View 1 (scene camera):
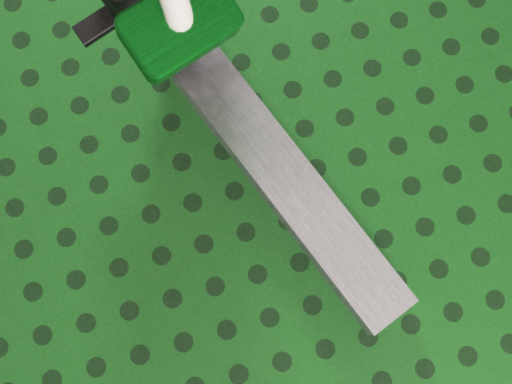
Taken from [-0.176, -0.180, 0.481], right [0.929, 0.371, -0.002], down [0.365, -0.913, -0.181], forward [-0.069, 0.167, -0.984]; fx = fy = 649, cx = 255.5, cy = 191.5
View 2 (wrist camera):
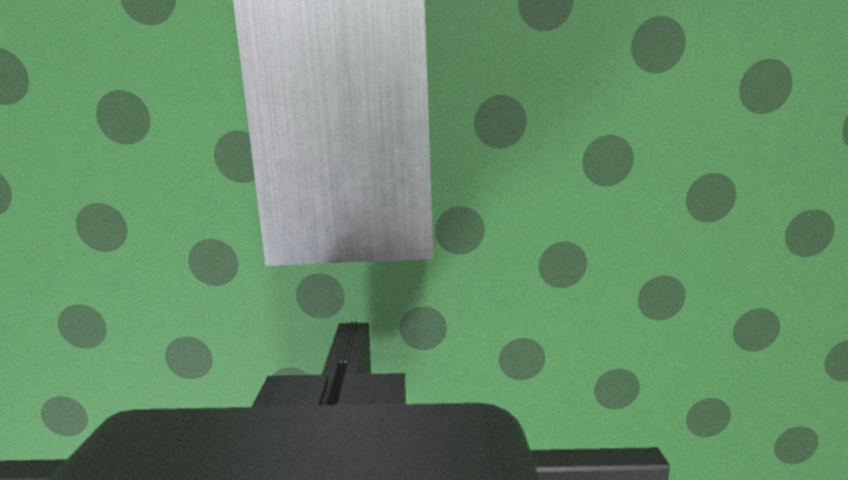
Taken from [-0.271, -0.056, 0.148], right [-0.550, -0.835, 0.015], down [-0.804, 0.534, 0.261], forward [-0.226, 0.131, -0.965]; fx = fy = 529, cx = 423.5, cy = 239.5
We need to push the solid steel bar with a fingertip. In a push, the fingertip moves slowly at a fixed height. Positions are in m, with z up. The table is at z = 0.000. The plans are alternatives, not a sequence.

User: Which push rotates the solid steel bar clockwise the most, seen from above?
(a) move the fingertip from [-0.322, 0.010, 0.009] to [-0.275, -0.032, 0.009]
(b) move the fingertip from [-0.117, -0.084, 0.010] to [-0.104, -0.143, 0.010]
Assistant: (b)
